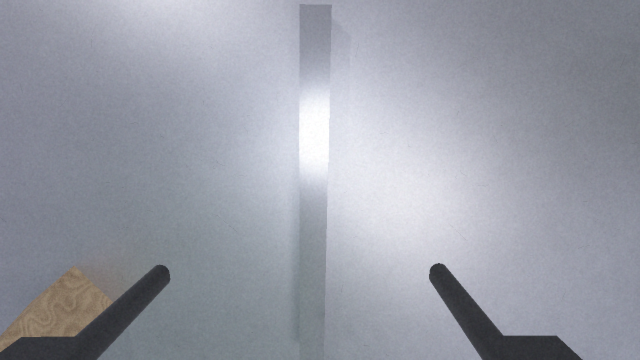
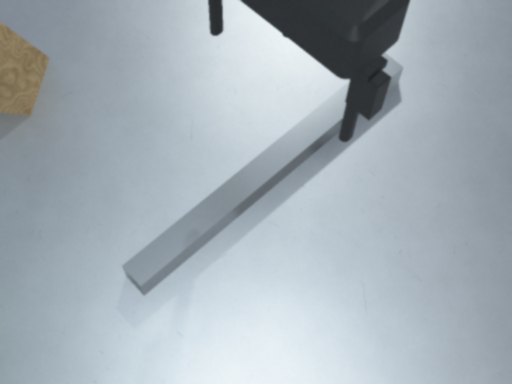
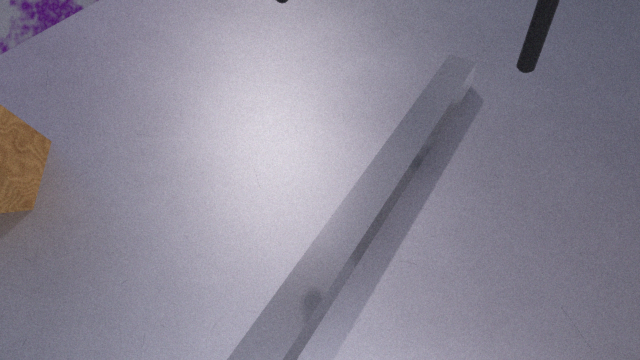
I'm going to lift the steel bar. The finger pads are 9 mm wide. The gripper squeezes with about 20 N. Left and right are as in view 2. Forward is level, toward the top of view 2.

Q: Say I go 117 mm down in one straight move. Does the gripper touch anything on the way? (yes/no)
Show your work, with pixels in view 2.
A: Path of the gripper's tip: (278, 82) to (271, 175)
Height above the table: 105 mm to -12 mm
After 106 mm, a finger hits the table at (325, 212).
Answer: yes
